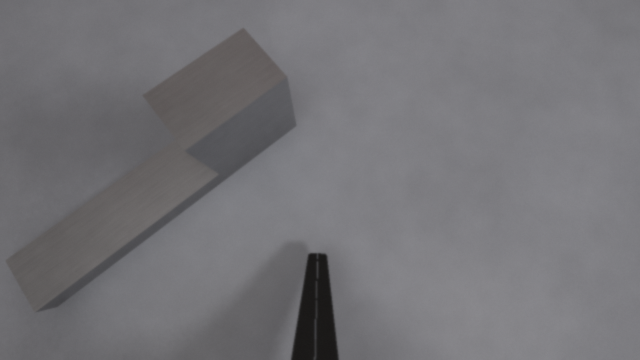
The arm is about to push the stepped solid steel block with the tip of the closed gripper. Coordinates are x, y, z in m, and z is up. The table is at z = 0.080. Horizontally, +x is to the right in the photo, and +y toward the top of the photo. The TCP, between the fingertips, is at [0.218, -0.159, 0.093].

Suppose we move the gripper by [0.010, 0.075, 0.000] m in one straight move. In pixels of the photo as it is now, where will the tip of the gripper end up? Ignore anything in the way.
[336, 107]

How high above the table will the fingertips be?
0.013 m

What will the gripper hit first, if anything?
Nothing

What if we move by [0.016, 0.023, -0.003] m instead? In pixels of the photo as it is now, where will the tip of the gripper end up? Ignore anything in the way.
[350, 207]

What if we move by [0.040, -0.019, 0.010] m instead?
[415, 307]

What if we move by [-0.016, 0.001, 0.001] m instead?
[282, 255]
